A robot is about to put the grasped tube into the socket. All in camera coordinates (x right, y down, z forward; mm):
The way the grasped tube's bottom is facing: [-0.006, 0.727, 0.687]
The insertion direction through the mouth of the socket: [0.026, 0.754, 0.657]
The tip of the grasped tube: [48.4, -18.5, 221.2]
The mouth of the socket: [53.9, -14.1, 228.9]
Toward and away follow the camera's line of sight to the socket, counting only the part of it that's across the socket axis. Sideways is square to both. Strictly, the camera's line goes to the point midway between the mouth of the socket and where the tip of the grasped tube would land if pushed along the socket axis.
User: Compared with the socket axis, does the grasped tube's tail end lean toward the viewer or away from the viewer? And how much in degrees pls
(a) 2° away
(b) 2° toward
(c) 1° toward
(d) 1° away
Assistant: b

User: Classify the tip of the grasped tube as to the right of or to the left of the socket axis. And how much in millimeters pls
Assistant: left, 4.4 mm

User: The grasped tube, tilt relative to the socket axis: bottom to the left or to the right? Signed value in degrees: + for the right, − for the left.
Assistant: -2

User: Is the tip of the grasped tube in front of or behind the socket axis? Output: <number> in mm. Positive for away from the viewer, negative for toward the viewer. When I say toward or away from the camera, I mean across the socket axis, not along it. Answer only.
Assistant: -4.1
